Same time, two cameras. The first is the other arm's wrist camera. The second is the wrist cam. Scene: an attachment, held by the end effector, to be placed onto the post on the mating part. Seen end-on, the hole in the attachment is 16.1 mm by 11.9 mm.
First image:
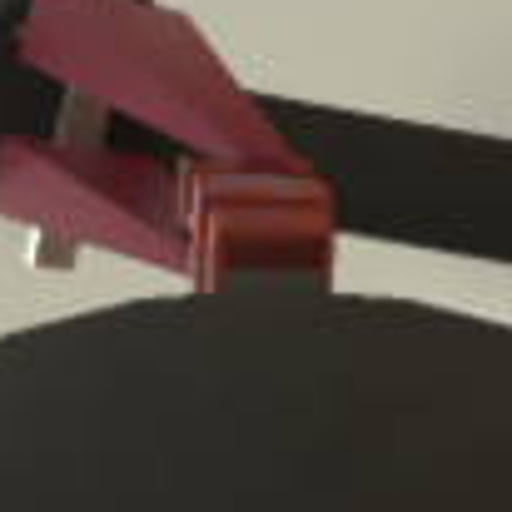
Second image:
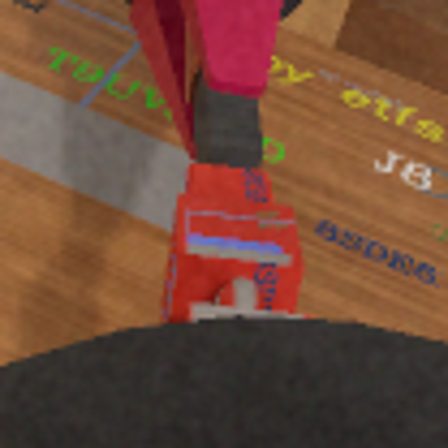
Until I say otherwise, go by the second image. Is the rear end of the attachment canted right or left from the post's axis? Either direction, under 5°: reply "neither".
neither
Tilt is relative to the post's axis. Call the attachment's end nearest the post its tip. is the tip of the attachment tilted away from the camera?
yes
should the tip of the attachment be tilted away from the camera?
no
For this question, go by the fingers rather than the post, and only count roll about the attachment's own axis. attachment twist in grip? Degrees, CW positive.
+11°
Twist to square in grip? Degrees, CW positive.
-11°
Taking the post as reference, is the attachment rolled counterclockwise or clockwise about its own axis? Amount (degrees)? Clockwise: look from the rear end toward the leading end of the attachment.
Counterclockwise, 3°
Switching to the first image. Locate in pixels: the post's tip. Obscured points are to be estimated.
(273, 306)
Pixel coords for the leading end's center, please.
(273, 275)
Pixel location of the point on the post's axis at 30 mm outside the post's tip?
(273, 265)
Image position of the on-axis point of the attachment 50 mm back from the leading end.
(249, 218)
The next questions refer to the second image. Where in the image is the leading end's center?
(221, 212)
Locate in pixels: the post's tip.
(229, 179)
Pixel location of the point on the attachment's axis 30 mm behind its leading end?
(228, 294)
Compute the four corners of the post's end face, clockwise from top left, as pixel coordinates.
(210, 143), (264, 151), (248, 214), (196, 206)
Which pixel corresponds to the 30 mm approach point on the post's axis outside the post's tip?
(235, 266)
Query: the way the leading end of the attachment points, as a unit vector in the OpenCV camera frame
[-0.04, -0.48, 0.88]
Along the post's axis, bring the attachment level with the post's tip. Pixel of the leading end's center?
(219, 177)
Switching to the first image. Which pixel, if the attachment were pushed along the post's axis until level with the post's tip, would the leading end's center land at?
(273, 292)
